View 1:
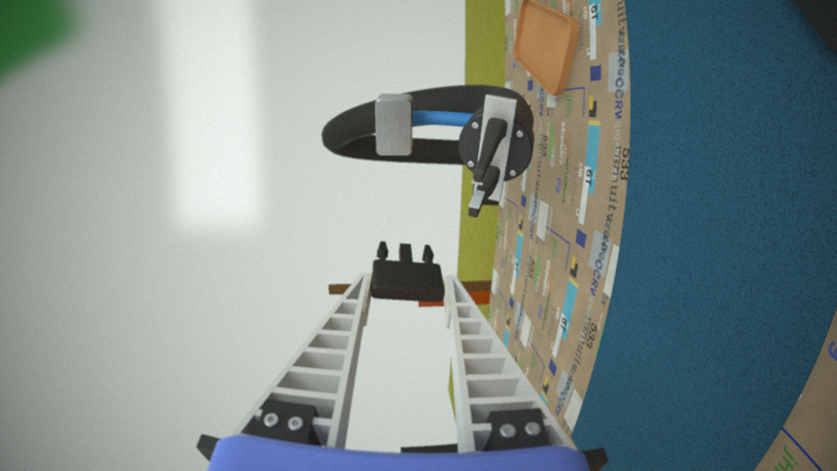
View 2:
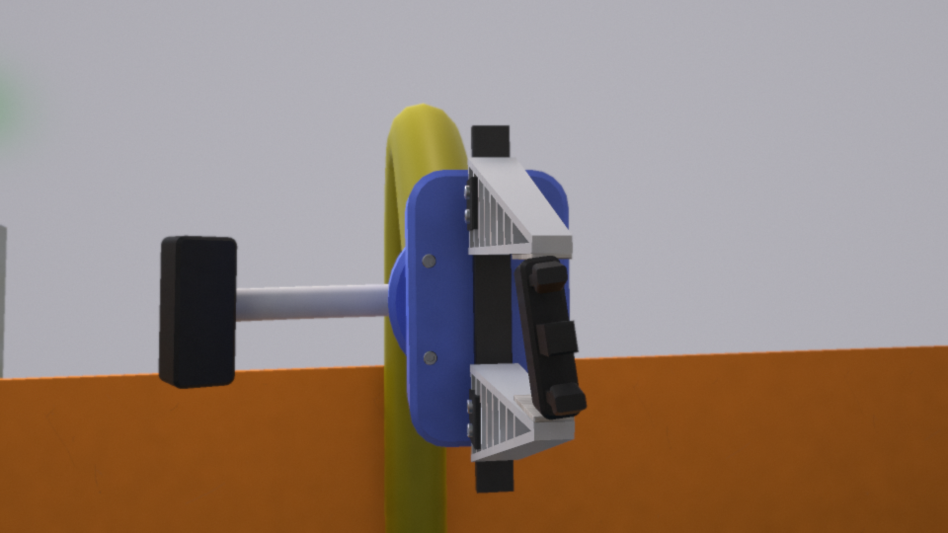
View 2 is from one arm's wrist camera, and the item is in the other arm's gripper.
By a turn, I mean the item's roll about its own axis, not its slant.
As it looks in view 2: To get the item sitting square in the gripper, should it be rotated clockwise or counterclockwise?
clockwise
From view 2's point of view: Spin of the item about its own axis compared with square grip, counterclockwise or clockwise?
counterclockwise
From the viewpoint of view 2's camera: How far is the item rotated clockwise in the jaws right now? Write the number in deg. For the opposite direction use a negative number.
-7.1
